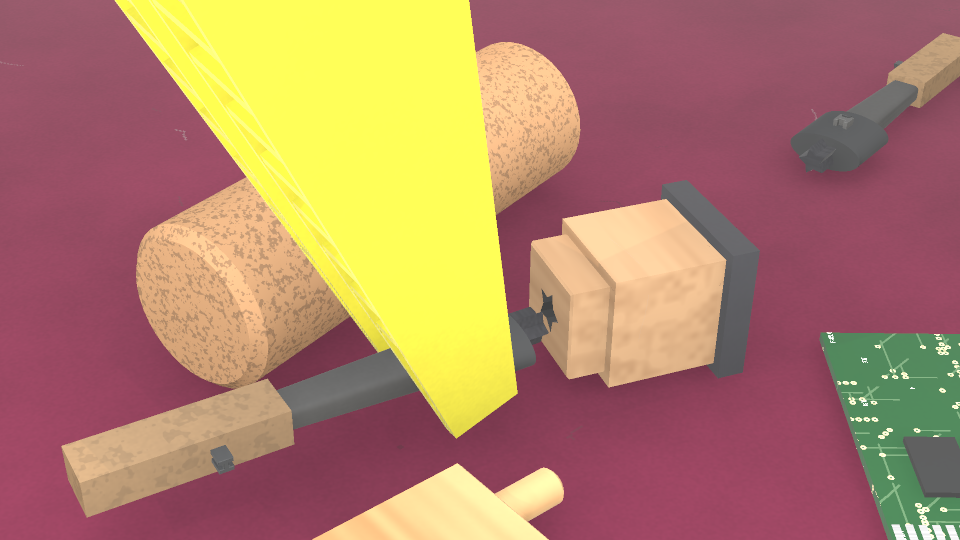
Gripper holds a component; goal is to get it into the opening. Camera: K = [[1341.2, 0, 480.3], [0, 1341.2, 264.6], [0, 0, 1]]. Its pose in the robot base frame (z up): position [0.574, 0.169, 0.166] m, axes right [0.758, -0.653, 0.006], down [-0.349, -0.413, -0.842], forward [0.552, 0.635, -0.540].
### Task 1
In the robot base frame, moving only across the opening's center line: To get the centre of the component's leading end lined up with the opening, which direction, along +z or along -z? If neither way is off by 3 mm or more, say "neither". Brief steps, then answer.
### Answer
Move toward the bottom of the picture ≈ -1.9 mm, along [-0.21, -0.57, -0.80]
Move to the far side ≈ 2.6 mm, along [0.27, 0.75, -0.61]
z: -1.9 × -0.8 + 2.6 × -0.61 = -0.1 mm
Answer: neither
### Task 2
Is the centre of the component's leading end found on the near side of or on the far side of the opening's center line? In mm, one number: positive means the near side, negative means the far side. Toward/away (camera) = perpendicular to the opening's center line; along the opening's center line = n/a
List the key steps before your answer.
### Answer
Tip at [538, 323], opening at [548, 309]
Gap along the axis ≈ 3.1 mm
Pushed straight in, it lands at [556, 319]
Its miss has a component of 5.3 px to the near side
Scale that way ≈ 2.02 px/mm
Offset = 5.3 / 2.02 = 2.6 mm
Answer: +2.6
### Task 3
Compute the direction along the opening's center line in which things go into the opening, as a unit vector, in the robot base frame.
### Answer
[0.94, -0.34, 0.00]
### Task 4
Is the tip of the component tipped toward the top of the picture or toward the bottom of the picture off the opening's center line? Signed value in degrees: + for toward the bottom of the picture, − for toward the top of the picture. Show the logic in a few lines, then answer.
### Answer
Tip at [538, 323]
50 mm back along its center line: [260, 418]
If it were straight, that would be at [243, 386]
The difference has a component of 33.3 px toward the bottom of the picture
At about 6.51 px/mm, that's 33.3 / 6.51 = 5.1 mm
Its back end leans asin(5.1 / 50) = 6° that way, so its tip points toward the top of the picture
Answer: -6
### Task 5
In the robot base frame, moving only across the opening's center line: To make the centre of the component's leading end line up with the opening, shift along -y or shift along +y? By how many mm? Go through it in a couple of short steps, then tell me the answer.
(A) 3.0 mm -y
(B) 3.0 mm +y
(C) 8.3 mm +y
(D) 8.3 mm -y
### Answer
Move toward the bottom of the picture ≈ -1.9 mm, along [-0.21, -0.57, -0.80]
Move to the far side ≈ 2.6 mm, along [0.27, 0.75, -0.61]
y: -1.9 × -0.57 + 2.6 × 0.75 = 3.0 mm
Answer: B
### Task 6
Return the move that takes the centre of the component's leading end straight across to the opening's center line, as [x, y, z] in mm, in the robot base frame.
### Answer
[1.1, 3.0, -0.1]
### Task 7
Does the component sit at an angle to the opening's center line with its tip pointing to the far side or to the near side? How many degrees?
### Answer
8° to the far side
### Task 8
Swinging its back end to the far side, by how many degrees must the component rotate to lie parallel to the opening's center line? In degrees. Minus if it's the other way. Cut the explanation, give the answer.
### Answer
+8
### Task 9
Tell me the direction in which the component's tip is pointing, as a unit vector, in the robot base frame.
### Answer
[0.98, -0.18, 0.00]
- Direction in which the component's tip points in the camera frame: [0.86, -0.27, 0.43]
